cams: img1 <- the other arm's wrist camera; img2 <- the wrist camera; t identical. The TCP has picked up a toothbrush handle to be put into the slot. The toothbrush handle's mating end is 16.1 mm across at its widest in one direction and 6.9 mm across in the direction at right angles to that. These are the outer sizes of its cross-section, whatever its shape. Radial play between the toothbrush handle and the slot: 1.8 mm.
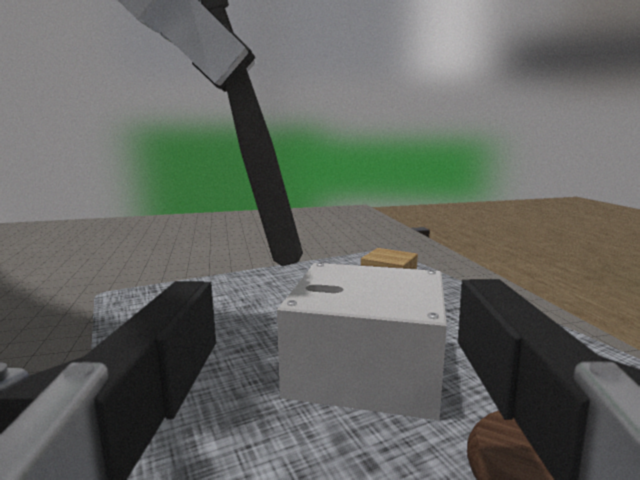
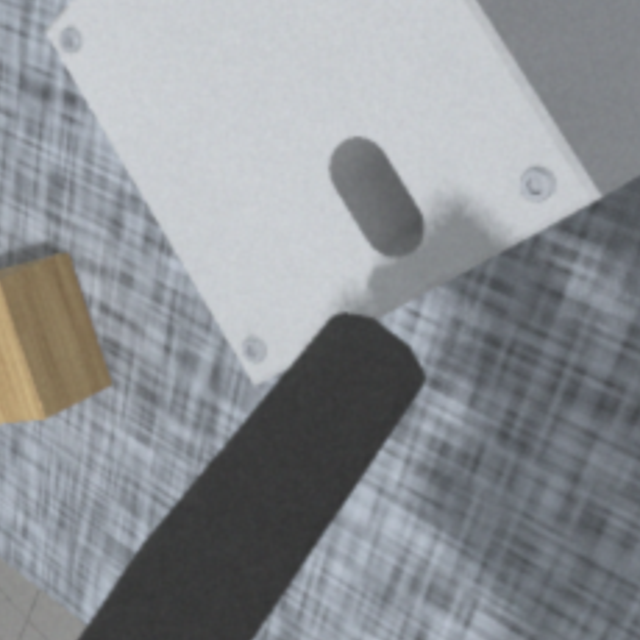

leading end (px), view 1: [290, 263]
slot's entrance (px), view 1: [324, 288]
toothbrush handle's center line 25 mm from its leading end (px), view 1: [277, 218]
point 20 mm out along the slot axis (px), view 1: [324, 250]
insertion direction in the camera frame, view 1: [0.01, 0.96, 0.27]
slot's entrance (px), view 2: [375, 197]
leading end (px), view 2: [384, 340]
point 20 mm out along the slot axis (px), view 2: [296, 234]
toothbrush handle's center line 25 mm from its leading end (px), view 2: [317, 429]
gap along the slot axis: 11.0 mm
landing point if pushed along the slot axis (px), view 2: [424, 317]
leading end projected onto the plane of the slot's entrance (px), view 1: [290, 283]
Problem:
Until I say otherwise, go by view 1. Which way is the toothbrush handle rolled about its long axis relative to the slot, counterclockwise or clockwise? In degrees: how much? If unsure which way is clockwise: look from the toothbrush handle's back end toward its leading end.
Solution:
16° counterclockwise
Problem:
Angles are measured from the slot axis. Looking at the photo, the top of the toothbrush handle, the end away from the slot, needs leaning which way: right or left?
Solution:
right
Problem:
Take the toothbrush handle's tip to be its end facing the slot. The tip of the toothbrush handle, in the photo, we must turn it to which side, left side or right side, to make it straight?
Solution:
left
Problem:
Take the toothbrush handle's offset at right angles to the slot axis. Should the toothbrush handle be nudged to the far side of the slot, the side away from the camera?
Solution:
No
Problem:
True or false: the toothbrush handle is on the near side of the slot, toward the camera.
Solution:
False
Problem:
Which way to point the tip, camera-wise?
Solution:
Toward the camera.
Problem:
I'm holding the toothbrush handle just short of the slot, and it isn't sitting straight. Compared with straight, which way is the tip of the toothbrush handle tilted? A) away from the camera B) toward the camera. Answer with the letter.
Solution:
A
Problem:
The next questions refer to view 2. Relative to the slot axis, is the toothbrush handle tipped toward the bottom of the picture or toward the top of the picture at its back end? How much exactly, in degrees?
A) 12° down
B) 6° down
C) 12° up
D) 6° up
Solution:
A
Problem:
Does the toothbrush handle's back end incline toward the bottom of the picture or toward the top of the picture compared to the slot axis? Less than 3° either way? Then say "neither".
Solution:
down
